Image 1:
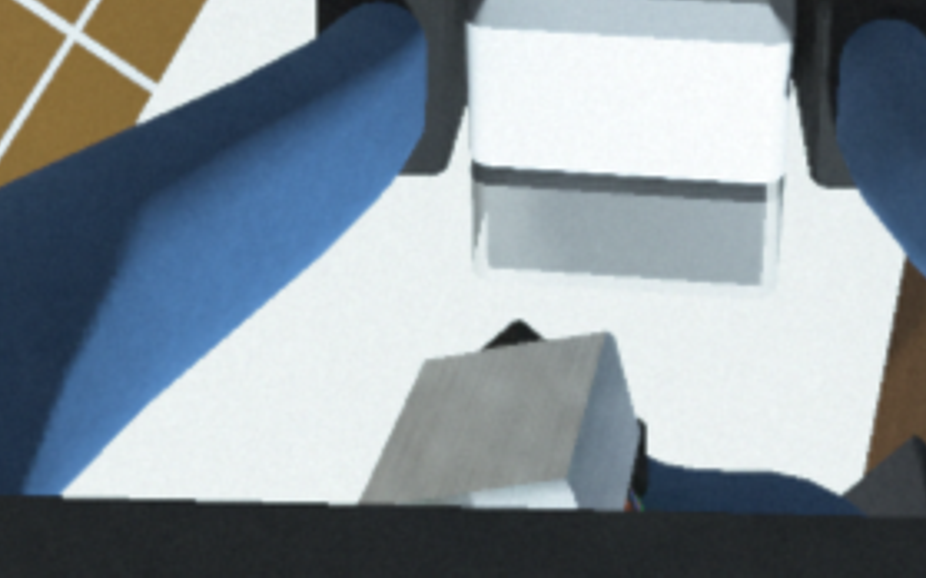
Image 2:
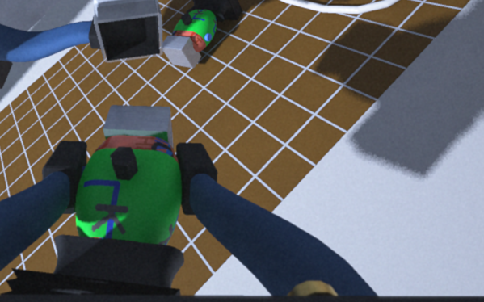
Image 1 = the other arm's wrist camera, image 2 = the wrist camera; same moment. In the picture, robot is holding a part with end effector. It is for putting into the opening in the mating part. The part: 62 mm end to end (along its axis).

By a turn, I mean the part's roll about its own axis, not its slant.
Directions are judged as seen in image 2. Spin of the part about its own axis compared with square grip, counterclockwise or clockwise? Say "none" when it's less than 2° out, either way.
Counterclockwise

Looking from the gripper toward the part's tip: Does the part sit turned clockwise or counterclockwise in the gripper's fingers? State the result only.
Counterclockwise
